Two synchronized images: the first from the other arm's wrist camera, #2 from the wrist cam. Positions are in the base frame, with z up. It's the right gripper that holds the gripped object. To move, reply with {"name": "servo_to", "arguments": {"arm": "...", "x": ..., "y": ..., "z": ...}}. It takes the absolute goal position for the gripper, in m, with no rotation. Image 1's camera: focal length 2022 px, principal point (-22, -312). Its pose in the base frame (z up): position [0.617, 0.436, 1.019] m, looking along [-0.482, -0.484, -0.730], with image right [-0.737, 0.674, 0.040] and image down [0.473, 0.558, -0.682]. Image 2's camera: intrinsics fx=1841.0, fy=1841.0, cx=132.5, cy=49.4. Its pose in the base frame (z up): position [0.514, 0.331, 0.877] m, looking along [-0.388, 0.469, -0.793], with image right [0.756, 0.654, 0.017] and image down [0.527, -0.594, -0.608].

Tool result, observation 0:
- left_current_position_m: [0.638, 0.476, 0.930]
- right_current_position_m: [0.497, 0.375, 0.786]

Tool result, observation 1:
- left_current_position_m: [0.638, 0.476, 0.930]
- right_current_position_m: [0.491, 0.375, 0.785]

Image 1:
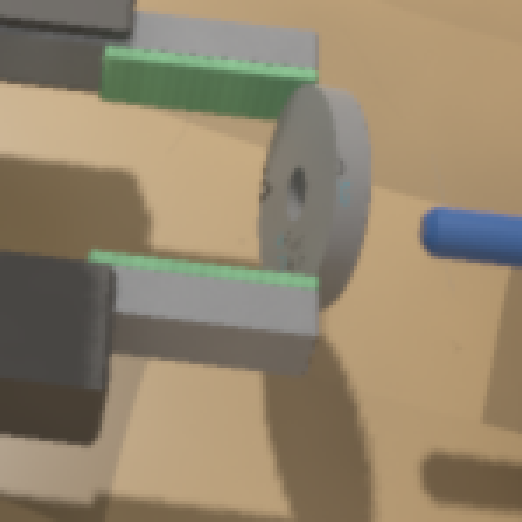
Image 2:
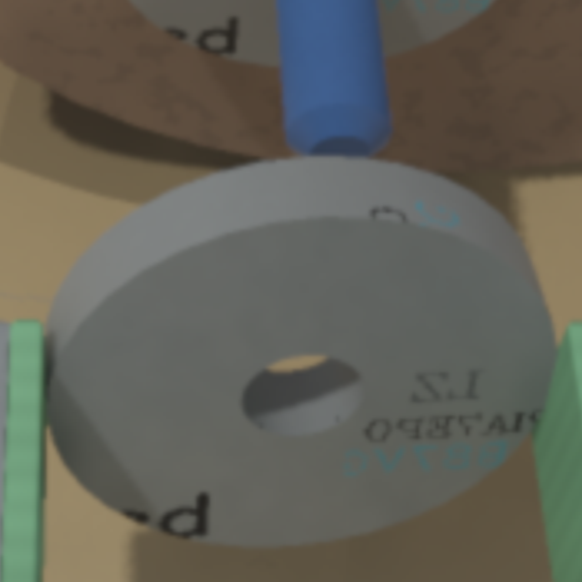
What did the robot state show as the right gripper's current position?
[0.491, 0.375, 0.785]

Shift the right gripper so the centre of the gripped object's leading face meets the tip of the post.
{"name": "servo_to", "arguments": {"arm": "right", "x": 0.486, "y": 0.386, "z": 0.786}}
